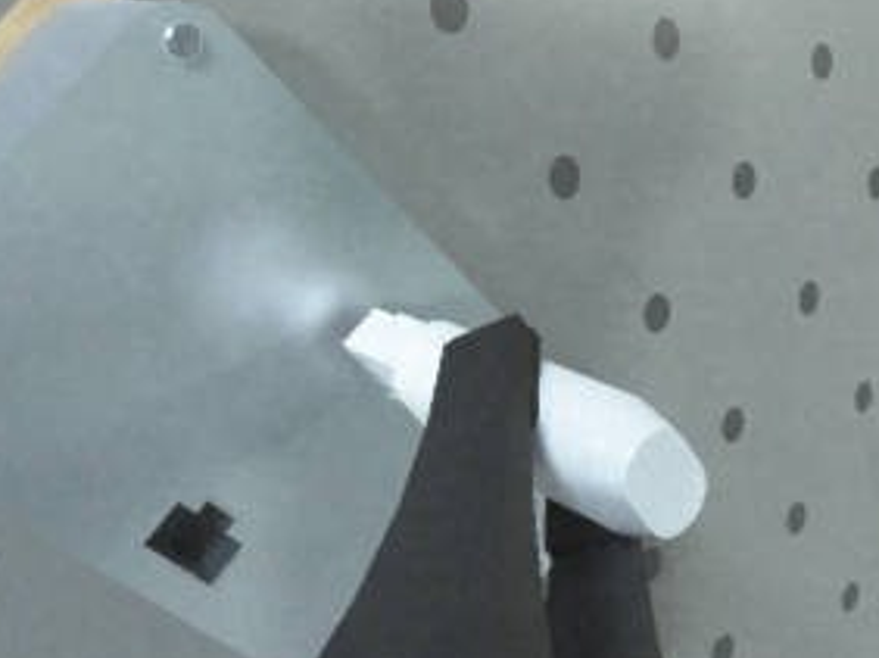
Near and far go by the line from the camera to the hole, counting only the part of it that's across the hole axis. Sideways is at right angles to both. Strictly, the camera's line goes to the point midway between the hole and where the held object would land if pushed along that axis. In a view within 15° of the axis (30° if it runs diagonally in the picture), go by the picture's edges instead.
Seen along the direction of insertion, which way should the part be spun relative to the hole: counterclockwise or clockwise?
It should be spun counterclockwise.
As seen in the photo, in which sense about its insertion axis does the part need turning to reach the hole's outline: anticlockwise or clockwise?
anticlockwise
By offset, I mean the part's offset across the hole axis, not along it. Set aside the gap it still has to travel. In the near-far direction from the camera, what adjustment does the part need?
Move it nearer the camera.
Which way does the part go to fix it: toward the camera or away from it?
Toward the camera, 3 mm.
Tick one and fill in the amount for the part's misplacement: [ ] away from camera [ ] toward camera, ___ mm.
Away from camera, 3 mm
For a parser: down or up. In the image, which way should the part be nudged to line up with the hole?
down
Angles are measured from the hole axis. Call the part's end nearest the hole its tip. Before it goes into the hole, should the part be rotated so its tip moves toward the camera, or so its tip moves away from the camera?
It should be rotated so its tip moves away from the camera.
